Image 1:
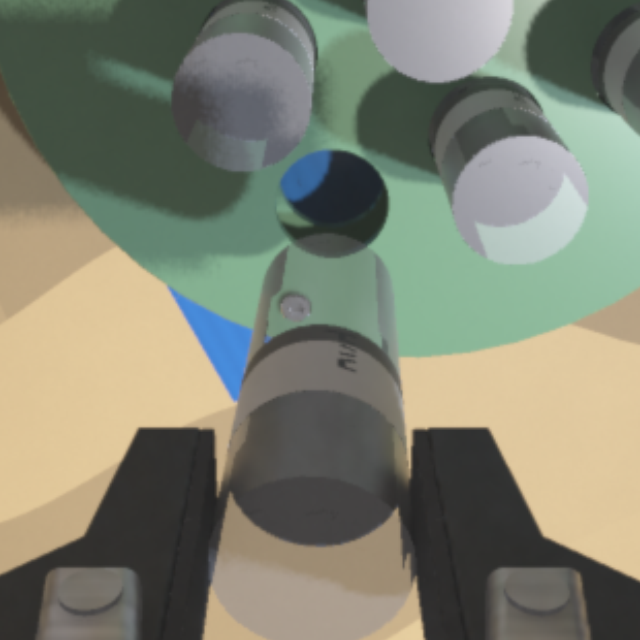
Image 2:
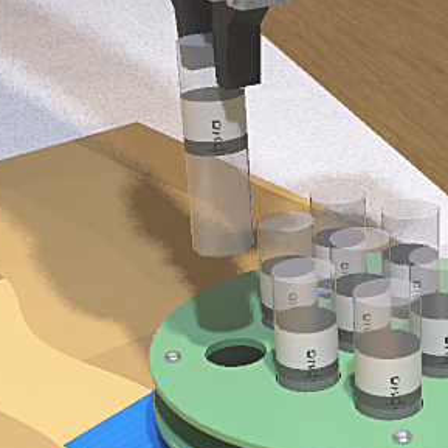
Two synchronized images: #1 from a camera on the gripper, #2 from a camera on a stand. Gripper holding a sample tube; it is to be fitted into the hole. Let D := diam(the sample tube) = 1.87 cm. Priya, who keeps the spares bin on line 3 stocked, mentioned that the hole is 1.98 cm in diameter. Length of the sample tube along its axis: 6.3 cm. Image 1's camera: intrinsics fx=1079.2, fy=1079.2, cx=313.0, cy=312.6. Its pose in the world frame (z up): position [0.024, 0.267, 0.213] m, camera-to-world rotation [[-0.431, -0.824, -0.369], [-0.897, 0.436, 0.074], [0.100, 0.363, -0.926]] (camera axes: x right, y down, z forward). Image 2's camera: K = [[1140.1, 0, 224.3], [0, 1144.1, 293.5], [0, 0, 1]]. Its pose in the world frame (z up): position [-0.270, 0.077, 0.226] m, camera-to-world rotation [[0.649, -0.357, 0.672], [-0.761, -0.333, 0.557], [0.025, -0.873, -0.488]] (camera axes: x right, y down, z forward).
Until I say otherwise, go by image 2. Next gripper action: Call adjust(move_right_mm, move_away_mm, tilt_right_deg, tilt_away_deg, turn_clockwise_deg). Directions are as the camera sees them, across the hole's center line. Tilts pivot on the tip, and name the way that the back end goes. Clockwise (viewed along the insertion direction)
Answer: adjust(1.2, -0.2, 0, -1, 0)
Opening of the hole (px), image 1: (332, 204)
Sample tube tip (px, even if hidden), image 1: (327, 293)
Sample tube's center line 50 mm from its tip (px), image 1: (315, 485)
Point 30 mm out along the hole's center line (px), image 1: (332, 270)
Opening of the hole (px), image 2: (235, 352)
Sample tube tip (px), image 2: (223, 247)
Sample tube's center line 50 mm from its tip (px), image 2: (211, 84)
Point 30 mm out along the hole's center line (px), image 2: (229, 265)
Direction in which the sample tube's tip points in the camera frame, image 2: [0.07, 0.92, 0.39]
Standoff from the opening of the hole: 36 mm
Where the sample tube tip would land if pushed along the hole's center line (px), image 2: (231, 352)
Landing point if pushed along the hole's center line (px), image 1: (328, 210)
